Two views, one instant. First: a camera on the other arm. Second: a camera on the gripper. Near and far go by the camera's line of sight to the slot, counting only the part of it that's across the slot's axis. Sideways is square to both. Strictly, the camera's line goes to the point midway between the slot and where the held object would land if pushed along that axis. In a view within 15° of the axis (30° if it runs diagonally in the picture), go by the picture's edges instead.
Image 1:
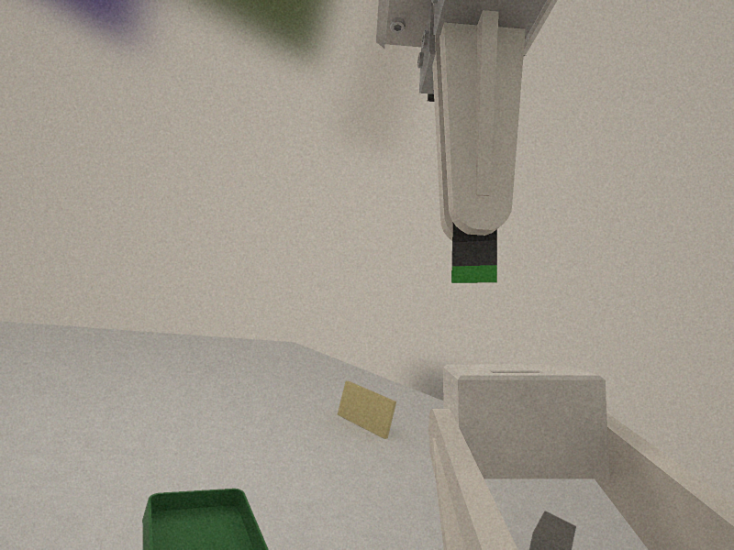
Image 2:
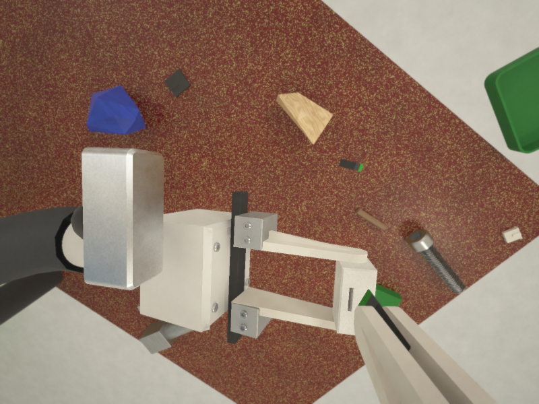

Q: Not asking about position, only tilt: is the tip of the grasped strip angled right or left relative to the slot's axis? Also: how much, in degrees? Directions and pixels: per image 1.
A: left, 1°
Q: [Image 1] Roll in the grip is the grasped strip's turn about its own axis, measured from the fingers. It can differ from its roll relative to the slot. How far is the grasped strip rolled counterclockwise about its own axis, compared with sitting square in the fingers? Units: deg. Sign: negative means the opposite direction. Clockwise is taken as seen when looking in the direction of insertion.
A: -26
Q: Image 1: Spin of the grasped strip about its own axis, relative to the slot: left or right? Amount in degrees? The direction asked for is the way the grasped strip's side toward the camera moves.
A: left, 25°
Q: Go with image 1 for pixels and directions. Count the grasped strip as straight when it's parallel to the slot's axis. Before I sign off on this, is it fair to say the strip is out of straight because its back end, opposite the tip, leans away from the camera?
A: Yes
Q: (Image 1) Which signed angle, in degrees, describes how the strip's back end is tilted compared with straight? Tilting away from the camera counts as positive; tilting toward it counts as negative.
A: +8°
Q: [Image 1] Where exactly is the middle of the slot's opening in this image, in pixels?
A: [516, 371]
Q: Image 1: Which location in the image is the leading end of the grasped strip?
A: [473, 282]
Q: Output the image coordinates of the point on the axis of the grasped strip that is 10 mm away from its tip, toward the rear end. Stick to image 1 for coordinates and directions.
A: [474, 241]
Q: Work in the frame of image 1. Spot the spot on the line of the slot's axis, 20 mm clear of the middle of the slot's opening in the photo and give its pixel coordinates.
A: [514, 285]
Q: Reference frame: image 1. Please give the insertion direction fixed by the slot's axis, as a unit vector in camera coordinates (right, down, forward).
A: [0.00, 1.00, -0.07]
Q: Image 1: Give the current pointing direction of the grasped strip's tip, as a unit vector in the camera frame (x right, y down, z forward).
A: [-0.07, 0.98, -0.19]
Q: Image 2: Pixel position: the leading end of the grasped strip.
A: [362, 300]
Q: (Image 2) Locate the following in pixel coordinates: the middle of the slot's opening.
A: [350, 299]
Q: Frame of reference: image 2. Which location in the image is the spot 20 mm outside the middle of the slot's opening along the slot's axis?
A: [359, 323]
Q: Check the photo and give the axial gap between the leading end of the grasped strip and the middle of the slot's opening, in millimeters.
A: 20.6 mm
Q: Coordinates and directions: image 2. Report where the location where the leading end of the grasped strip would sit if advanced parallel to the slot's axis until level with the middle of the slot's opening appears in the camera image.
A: [352, 280]
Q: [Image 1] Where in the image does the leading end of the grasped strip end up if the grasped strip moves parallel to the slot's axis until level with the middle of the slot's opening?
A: [475, 371]
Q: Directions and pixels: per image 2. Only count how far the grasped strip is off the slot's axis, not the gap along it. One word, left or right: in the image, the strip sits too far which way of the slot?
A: right
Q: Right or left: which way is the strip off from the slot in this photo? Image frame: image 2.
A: It's off to the right.
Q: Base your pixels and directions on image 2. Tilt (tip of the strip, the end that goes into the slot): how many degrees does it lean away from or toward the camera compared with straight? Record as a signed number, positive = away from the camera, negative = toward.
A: -7°
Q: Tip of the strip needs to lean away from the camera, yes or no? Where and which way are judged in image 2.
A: Yes
